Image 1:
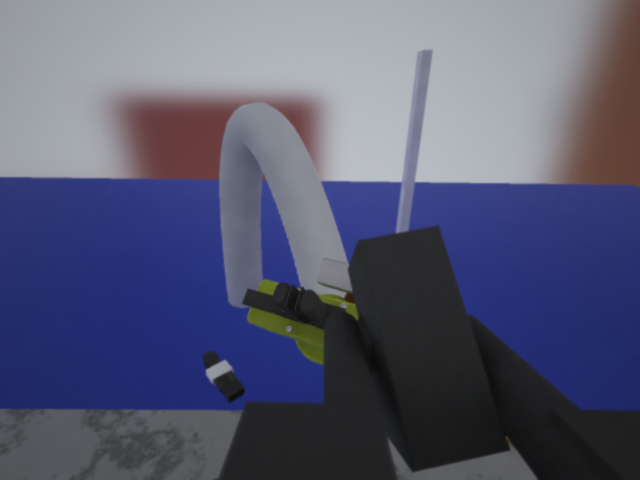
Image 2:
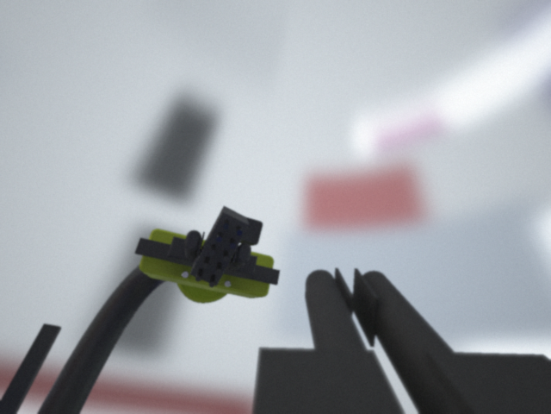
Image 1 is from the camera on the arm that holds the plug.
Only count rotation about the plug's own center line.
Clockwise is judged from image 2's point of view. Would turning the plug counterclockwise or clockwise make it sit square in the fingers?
counterclockwise

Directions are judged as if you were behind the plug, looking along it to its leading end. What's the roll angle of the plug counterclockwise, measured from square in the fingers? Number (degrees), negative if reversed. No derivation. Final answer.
+12

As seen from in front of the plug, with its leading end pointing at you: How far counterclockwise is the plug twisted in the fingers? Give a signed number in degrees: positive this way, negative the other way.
-12

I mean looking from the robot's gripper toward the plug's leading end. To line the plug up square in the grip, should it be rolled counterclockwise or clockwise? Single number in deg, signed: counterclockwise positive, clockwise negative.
-12
